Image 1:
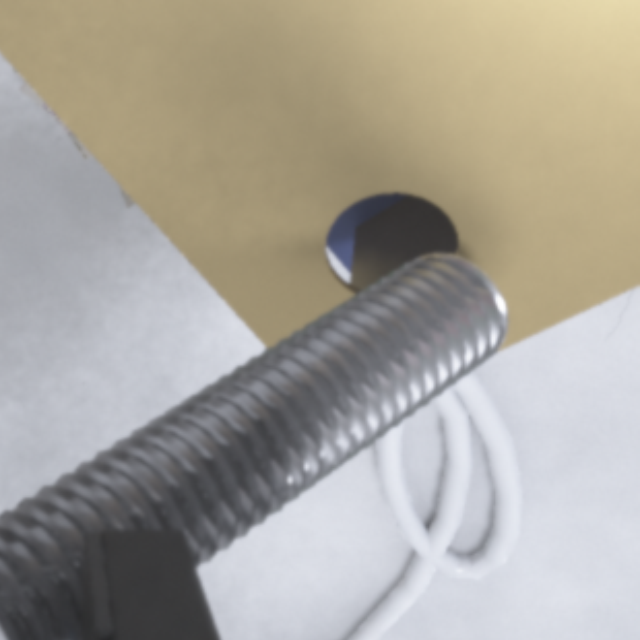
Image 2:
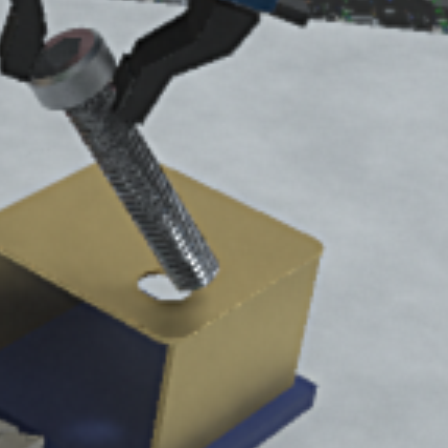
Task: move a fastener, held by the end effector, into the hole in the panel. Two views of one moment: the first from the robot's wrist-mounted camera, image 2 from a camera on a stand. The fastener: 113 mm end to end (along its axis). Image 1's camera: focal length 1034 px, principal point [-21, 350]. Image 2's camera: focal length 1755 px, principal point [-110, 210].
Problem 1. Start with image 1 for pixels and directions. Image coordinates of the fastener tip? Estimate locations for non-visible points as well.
[452, 307]
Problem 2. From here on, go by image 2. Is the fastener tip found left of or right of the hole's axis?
Right
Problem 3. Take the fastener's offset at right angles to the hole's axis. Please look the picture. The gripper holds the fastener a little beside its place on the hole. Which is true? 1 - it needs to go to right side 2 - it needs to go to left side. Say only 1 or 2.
2
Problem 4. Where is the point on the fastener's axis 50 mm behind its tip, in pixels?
[139, 181]
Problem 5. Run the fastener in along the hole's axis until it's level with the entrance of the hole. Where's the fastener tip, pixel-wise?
[193, 292]
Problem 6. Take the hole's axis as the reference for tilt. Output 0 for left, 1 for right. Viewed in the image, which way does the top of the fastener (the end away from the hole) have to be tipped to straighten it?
1
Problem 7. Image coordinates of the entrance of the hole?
[164, 285]
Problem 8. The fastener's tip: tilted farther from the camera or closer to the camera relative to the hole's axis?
Farther
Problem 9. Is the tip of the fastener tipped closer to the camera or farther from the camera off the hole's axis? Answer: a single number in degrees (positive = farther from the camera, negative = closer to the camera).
12
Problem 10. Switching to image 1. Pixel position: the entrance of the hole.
[390, 249]
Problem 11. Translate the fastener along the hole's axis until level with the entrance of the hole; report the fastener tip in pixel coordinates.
[451, 281]
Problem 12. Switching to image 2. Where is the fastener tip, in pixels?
[196, 275]
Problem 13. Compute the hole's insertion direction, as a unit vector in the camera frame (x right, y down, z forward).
[-0.05, 0.85, 0.52]
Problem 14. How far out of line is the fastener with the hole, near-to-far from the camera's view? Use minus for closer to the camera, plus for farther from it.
-1.9 mm
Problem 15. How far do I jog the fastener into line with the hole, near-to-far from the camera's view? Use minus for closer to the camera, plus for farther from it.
+1.9 mm
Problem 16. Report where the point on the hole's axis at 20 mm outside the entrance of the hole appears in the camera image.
[171, 241]
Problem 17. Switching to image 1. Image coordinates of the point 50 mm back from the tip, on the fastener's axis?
[242, 447]
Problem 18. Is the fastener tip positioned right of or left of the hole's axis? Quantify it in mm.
Right, 9.4 mm
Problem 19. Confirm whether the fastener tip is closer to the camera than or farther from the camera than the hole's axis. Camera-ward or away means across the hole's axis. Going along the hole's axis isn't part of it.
Farther
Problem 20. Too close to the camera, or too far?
Too far.
